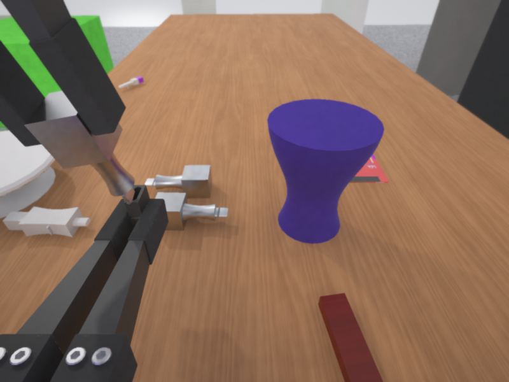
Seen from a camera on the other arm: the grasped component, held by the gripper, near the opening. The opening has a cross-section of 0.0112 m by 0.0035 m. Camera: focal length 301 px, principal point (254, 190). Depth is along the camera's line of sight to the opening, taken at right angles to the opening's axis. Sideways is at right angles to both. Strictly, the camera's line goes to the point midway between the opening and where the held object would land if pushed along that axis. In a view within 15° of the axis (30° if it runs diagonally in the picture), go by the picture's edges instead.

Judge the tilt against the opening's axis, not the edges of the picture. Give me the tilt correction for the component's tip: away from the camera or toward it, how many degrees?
Toward the camera, 3°
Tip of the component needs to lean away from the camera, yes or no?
No
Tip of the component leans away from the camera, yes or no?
Yes
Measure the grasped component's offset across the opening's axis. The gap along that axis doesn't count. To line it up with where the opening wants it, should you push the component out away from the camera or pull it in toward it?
Push out
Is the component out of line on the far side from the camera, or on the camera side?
On the camera side, 5.3 mm.
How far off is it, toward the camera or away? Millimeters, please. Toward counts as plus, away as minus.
+5.3 mm
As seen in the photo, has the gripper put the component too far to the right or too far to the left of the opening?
It has put it too far to the left.
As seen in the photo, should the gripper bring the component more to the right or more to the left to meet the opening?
It should bring it more to the right.
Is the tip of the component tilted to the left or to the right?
The tip is tilted to the right.
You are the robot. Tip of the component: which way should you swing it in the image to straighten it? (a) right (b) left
b
